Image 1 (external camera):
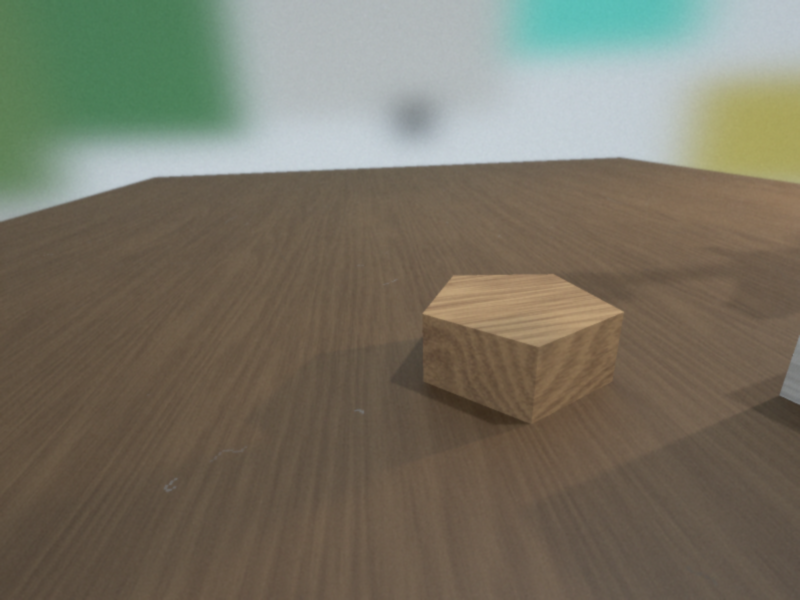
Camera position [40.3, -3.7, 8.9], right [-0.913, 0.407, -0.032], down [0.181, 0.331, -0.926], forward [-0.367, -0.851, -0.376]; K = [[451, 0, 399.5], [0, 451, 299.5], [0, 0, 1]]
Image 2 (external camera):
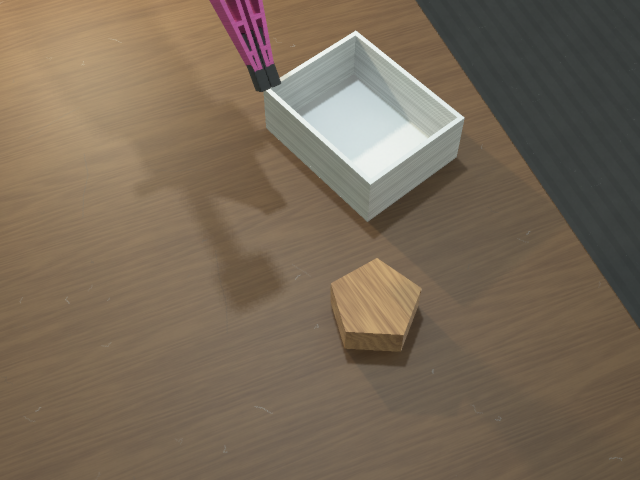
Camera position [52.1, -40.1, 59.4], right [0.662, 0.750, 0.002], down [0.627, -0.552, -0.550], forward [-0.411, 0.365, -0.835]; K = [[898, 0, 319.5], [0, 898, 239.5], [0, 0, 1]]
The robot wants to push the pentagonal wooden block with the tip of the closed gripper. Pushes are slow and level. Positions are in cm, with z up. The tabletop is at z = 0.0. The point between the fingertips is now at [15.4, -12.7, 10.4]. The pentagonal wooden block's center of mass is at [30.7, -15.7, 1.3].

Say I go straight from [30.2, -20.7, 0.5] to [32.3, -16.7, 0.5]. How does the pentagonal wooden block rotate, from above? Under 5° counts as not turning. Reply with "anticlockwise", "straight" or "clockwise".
anticlockwise
